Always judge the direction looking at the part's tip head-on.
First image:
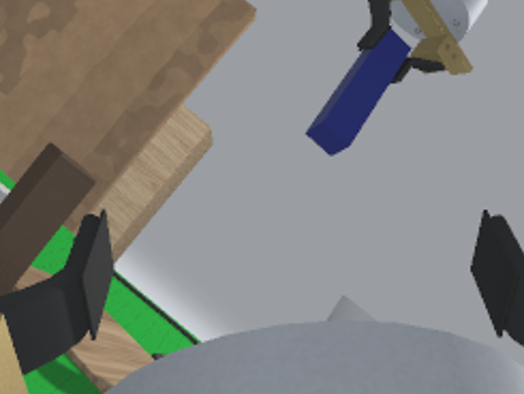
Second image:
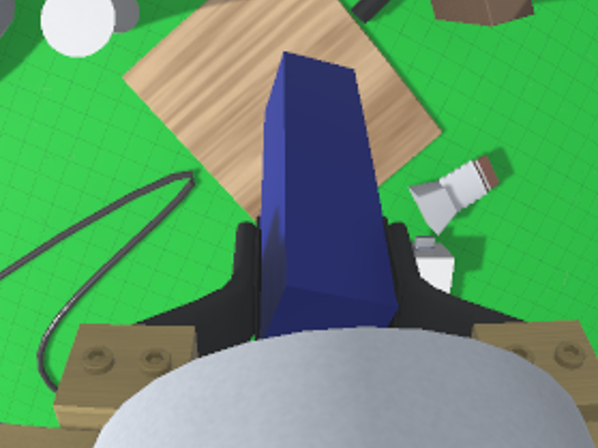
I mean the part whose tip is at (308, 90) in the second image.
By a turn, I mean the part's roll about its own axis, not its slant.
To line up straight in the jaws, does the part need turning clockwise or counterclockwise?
Clockwise
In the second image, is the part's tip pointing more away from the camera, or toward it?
Away
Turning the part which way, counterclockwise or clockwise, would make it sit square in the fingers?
Clockwise
